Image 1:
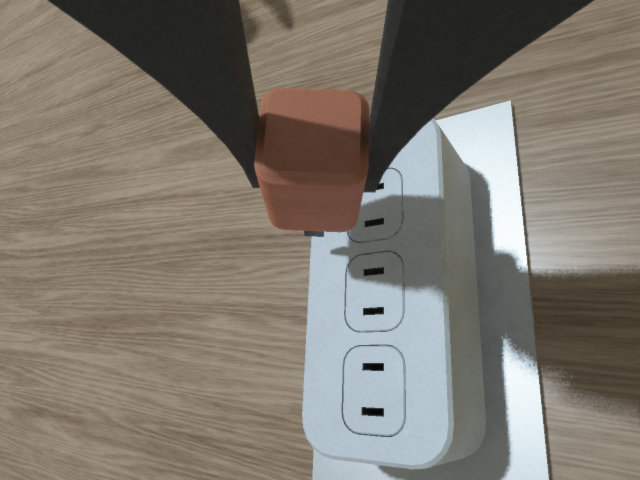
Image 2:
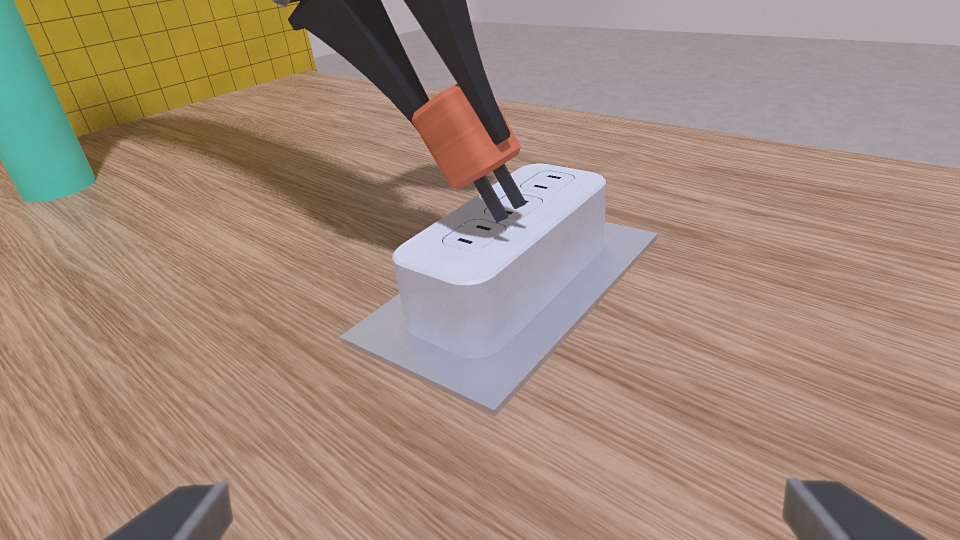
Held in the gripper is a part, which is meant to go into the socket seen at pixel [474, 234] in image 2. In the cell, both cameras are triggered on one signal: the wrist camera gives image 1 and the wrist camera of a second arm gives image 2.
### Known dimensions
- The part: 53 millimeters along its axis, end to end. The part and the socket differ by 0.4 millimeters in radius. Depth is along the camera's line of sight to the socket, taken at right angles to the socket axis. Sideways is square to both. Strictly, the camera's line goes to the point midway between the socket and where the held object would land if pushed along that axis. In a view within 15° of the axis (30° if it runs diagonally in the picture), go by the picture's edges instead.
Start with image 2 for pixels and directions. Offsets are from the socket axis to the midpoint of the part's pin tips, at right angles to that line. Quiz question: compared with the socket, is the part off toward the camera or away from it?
Toward it
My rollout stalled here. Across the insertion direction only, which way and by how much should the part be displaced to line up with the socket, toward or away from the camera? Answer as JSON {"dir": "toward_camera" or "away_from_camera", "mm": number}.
{"dir": "away_from_camera", "mm": 5.7}
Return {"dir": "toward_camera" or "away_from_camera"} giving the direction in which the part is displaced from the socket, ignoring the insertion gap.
{"dir": "toward_camera"}
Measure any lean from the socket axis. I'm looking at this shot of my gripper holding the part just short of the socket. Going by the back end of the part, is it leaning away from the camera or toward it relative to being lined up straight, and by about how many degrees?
Away from the camera, 20.4°
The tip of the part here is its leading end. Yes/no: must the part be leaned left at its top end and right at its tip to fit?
no
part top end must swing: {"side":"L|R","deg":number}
{"side":"R","deg":24.7}
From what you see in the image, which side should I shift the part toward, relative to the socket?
The left
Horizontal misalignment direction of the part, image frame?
right
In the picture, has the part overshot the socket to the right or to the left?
It has overshot to the right.
